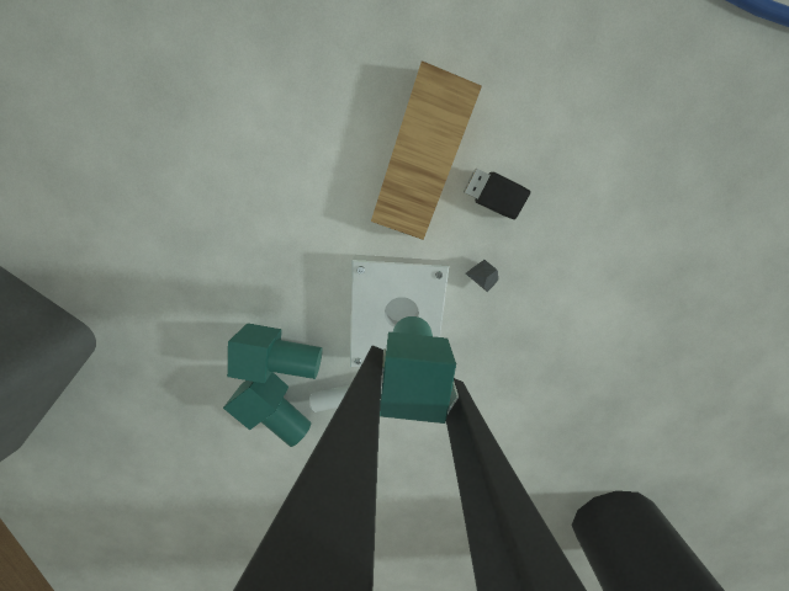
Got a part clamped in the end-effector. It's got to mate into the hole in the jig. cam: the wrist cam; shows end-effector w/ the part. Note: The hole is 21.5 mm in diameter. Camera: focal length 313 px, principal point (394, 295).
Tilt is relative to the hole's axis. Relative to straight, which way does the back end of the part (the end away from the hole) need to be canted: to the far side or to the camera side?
Far side
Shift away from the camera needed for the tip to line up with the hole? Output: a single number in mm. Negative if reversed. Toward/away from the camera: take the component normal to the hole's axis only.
-1.2
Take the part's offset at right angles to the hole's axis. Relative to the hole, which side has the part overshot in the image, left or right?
Right
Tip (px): (412, 334)
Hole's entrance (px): (401, 313)
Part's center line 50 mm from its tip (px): (416, 386)
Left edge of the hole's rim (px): (384, 314)
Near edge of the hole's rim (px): (400, 297)
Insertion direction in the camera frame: [0.00, -0.34, 0.94]
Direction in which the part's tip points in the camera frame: [0.02, -0.28, 0.96]
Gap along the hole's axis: 27.3 mm
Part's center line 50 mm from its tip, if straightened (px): (418, 393)
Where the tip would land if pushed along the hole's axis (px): (410, 314)
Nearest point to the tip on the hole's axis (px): (402, 333)
